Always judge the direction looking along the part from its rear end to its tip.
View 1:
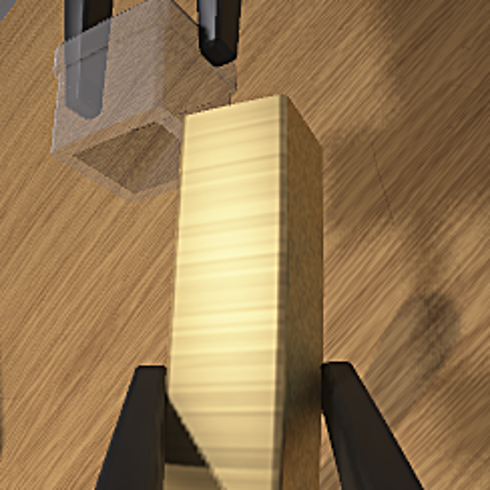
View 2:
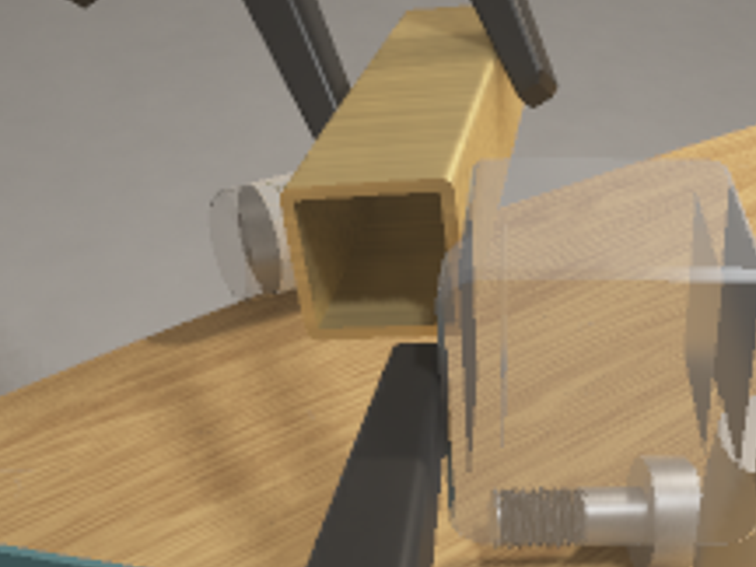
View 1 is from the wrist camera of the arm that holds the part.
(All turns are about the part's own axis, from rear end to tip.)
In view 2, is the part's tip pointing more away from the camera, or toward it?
Toward
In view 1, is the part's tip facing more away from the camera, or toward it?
Away
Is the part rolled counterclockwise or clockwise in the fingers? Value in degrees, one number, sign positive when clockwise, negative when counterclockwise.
-27
